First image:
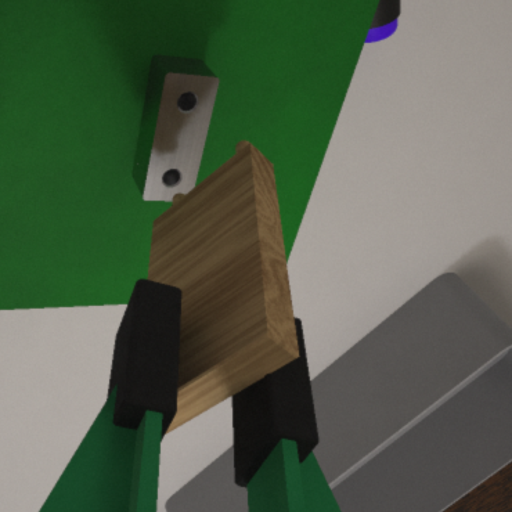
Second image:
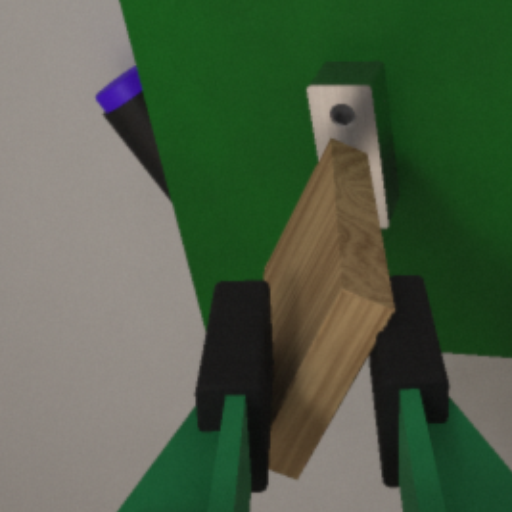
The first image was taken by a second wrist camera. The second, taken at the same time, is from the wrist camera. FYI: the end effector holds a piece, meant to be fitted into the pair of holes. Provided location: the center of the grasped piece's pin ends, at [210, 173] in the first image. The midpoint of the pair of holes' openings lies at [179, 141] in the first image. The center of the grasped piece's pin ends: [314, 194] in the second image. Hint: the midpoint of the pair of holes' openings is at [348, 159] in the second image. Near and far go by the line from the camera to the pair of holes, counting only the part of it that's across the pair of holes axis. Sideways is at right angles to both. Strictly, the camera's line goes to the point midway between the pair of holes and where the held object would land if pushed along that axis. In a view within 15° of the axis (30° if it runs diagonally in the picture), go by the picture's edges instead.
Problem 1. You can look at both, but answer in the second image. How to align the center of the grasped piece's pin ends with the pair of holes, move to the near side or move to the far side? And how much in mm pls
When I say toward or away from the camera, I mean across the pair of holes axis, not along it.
near side, 1 mm

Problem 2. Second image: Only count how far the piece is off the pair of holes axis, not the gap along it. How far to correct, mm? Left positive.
-3 mm

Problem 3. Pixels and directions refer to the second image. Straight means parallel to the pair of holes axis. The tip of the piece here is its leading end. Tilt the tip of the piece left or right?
Right

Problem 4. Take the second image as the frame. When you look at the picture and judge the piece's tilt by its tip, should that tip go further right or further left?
The tip should go further right.

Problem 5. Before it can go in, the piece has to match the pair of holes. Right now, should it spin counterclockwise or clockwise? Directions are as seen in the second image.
counterclockwise

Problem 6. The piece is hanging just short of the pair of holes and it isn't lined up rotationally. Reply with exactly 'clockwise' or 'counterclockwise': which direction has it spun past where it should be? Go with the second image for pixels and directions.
clockwise

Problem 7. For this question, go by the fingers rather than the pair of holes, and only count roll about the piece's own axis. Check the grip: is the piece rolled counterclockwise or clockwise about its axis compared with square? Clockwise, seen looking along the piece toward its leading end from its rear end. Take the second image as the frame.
clockwise

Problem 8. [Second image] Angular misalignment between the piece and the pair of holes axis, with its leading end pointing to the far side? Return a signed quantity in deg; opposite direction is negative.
15

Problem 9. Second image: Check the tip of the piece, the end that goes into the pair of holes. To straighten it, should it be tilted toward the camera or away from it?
Toward the camera

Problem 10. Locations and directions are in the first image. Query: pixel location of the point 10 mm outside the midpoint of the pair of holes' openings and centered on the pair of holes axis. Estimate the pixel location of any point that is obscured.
[190, 159]

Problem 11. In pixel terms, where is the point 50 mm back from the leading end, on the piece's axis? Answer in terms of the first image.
[211, 310]

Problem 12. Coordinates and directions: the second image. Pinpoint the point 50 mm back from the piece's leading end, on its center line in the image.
[317, 317]

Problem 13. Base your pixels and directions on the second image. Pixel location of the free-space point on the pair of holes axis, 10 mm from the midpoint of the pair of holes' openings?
[337, 181]

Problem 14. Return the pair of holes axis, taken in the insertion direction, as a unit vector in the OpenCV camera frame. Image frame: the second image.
[0.26, -0.50, 0.82]

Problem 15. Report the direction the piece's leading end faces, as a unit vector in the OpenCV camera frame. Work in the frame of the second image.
[-0.03, -0.38, 0.93]

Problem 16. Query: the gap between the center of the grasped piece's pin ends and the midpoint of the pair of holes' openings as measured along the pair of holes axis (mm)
16 mm

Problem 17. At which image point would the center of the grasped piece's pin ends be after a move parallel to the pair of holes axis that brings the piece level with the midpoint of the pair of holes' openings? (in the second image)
[334, 157]

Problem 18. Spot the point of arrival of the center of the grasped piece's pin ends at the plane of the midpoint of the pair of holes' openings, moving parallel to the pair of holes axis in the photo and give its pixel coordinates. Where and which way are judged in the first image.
[191, 144]

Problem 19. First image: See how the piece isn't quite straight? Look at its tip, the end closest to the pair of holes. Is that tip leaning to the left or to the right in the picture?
Right
